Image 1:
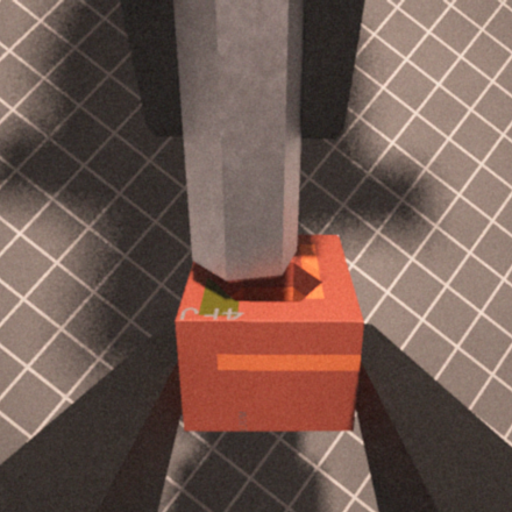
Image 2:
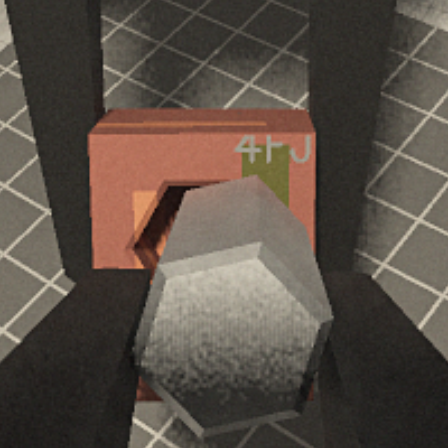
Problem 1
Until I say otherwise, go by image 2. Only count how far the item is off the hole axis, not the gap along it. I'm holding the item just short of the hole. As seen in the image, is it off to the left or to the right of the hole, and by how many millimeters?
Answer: To the right, 4.0 mm
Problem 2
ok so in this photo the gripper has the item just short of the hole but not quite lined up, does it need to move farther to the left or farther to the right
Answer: farther to the left
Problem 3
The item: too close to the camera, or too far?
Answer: Too close
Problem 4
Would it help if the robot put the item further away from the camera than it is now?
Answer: Yes
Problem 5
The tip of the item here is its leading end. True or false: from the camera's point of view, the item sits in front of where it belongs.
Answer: True
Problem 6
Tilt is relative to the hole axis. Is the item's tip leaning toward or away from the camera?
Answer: It's leaning away from the camera.
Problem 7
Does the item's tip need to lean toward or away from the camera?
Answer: It needs to lean toward the camera.
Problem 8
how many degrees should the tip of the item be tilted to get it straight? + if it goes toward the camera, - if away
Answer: +5°
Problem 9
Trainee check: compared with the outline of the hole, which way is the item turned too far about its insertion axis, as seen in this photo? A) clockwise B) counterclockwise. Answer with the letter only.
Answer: B
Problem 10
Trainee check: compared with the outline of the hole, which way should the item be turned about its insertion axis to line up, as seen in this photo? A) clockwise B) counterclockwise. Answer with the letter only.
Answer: A
